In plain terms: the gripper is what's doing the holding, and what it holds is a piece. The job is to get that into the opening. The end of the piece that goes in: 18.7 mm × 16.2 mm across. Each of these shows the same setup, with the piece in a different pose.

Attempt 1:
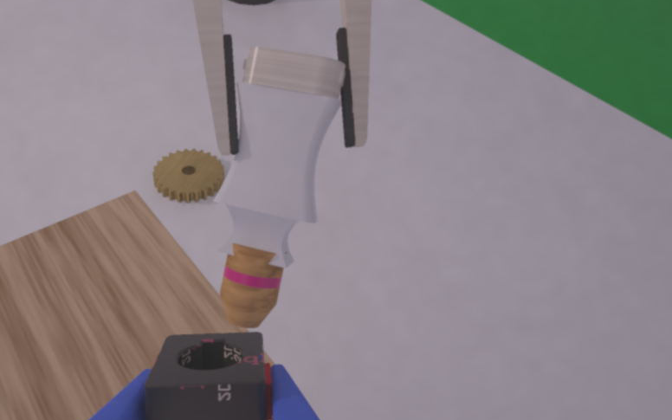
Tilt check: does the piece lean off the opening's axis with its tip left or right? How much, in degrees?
13° left
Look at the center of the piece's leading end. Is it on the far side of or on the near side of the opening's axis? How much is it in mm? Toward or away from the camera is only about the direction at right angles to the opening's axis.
3.7 mm to the near side
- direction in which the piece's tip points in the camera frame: [-0.20, 0.98, 0.04]
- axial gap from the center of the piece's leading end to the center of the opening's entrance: 10.3 mm

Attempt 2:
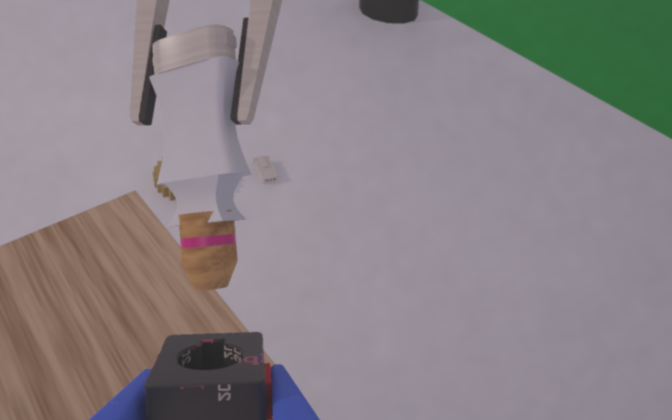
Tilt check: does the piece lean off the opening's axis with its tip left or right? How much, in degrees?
2° right
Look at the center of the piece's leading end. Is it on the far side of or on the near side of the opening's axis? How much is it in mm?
3.1 mm to the far side
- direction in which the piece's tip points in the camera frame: [0.09, 0.99, -0.09]
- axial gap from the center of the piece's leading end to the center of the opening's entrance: 18.6 mm

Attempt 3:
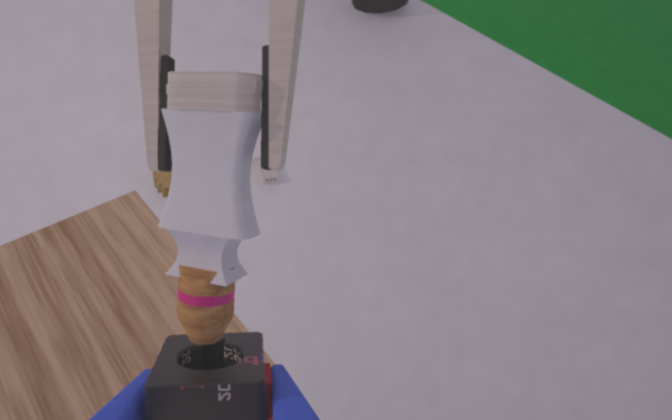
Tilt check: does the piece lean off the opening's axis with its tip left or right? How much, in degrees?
4° left
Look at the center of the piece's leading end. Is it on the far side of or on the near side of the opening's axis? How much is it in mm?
1.4 mm to the far side
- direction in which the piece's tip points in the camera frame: [-0.05, 0.99, 0.12]
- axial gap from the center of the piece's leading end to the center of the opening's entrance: 4.7 mm

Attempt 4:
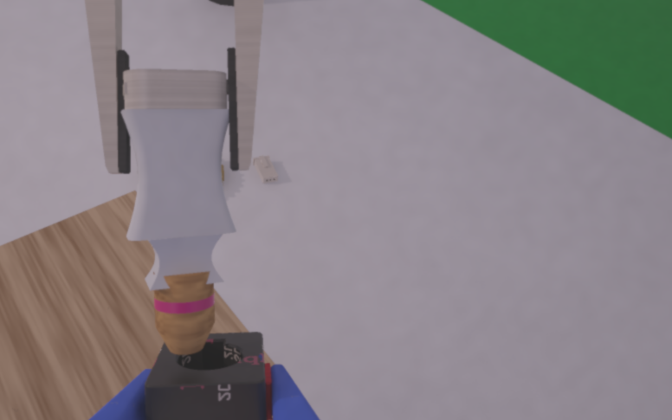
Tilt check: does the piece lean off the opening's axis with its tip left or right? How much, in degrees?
0°
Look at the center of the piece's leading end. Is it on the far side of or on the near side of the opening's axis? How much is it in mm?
4.5 mm to the near side
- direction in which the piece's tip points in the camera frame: [0.03, 1.00, 0.06]
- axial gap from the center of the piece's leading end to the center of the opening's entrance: 4.4 mm

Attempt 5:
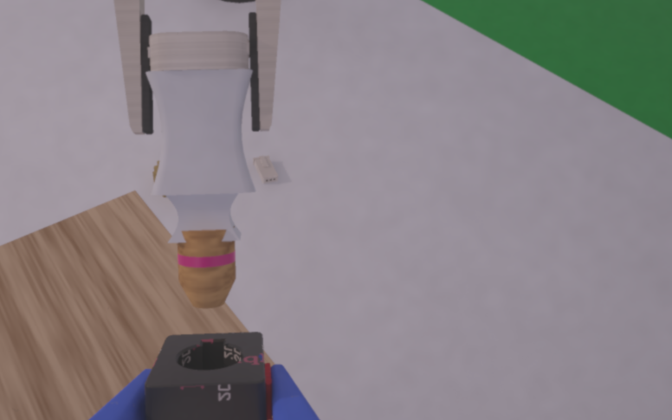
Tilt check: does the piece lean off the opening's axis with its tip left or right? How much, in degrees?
0°
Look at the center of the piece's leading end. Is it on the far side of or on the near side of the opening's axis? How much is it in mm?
0.0 mm
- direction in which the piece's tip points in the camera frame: [0.03, 1.00, 0.06]
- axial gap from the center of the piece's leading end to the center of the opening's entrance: 15.0 mm

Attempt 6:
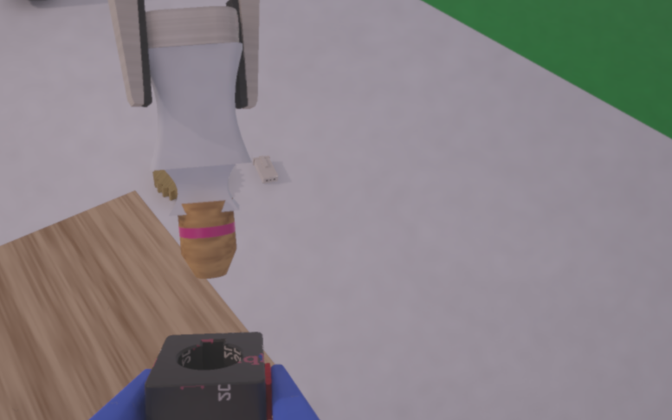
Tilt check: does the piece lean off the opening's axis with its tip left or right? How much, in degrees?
3° right
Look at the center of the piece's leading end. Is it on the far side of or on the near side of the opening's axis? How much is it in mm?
3.8 mm to the far side
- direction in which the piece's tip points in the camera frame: [0.08, 1.00, 0.06]
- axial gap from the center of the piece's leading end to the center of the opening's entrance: 22.3 mm

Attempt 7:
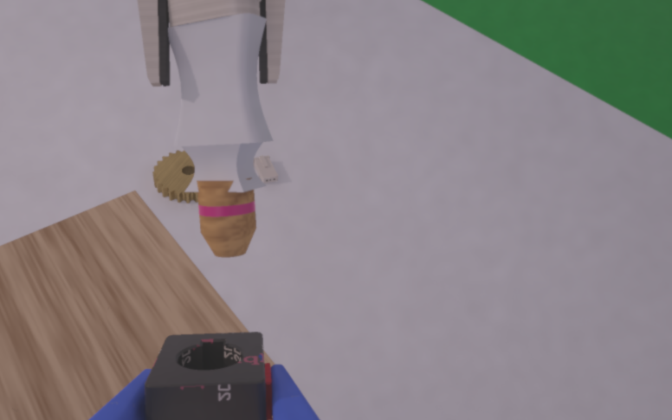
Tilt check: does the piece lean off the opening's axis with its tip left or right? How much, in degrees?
2° right
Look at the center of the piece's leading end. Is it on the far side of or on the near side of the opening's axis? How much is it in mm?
2.8 mm to the far side
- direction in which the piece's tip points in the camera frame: [0.06, 0.99, 0.10]
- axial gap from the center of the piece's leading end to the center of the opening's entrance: 28.5 mm

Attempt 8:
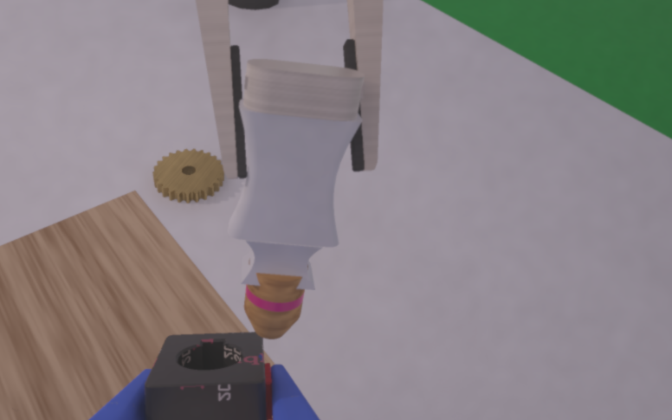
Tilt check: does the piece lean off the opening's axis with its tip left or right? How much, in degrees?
6° left
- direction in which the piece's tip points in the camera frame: [-0.11, 0.91, 0.39]
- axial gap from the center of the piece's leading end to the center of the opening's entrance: 7.0 mm
